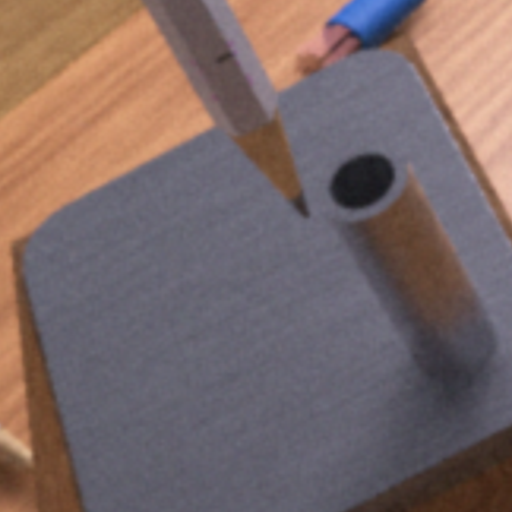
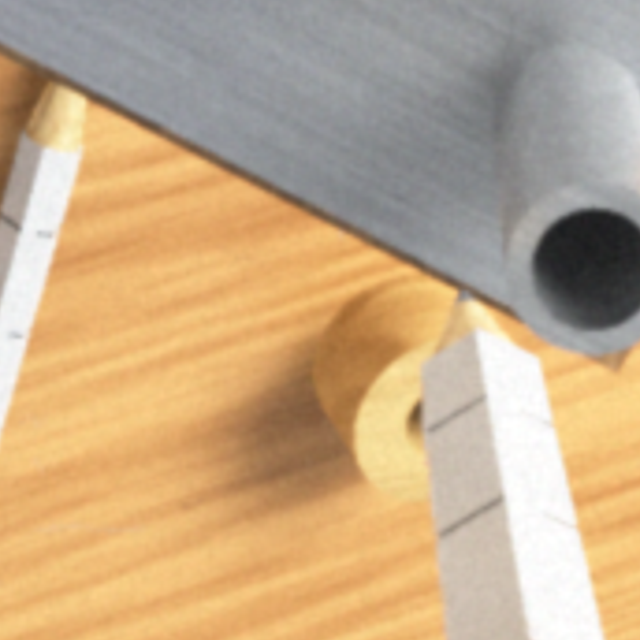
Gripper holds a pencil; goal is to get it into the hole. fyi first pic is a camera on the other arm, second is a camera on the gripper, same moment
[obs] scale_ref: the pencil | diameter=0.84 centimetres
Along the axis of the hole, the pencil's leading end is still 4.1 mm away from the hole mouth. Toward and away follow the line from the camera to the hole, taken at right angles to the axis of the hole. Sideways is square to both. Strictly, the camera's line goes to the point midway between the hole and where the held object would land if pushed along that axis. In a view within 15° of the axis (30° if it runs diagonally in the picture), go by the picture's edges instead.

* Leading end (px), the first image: [306, 216]
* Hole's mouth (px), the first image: [362, 181]
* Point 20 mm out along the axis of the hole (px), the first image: [304, 81]
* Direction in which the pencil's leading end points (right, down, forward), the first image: [0.37, 0.70, 0.61]
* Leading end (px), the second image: [463, 296]
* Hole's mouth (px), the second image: [593, 270]
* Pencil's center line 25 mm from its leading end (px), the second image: [484, 424]
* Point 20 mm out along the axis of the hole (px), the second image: [610, 373]
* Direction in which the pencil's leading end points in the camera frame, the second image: [-0.10, -0.50, 0.86]
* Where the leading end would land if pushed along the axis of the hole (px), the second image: [462, 277]
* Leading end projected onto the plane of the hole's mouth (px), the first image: [318, 235]
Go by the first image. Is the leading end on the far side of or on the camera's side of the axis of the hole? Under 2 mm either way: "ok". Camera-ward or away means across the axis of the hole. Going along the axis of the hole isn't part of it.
Camera's side
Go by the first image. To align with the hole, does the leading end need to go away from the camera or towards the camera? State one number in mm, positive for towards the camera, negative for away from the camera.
-4.2
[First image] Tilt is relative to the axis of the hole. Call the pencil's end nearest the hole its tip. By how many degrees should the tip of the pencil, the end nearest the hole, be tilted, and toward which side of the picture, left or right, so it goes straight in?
2° to the right
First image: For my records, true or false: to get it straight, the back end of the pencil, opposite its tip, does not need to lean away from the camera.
True
